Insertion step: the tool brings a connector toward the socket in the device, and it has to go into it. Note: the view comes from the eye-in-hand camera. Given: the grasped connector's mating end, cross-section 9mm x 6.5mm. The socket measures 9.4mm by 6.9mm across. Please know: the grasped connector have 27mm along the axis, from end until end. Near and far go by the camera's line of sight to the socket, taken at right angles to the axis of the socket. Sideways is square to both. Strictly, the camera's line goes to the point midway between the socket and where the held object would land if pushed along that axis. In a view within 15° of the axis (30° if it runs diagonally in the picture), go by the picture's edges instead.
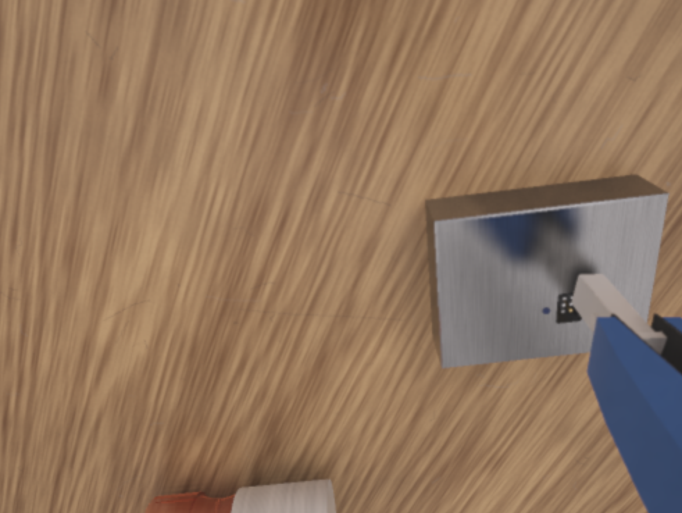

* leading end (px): (587, 288)
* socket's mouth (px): (570, 307)
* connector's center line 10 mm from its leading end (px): (605, 311)
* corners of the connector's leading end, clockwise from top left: (578, 273), (604, 273), (595, 303), (570, 303)
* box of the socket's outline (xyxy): [555, 291, 584, 324]
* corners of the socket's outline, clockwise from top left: (557, 294), (584, 291), (581, 321), (555, 324)
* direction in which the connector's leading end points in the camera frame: [-0.02, -0.48, 0.88]
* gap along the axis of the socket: 1.5 mm
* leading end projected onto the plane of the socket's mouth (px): (584, 285)
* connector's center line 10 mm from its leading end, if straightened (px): (605, 310)
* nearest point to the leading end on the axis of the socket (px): (572, 310)
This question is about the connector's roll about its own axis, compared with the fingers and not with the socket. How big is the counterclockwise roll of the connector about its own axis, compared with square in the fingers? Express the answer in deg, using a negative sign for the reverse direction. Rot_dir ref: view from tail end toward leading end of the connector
-0.1
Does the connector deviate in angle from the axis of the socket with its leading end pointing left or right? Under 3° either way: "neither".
neither
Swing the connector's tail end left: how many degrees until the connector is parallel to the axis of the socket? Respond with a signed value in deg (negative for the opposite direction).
-1.2
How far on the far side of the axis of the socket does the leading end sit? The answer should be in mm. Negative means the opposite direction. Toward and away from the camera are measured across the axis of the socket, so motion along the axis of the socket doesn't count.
-3.3
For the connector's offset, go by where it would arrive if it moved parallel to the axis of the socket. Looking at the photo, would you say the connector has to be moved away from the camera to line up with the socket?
Yes
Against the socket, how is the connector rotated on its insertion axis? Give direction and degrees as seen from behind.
Clockwise 7.1°
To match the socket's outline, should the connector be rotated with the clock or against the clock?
against
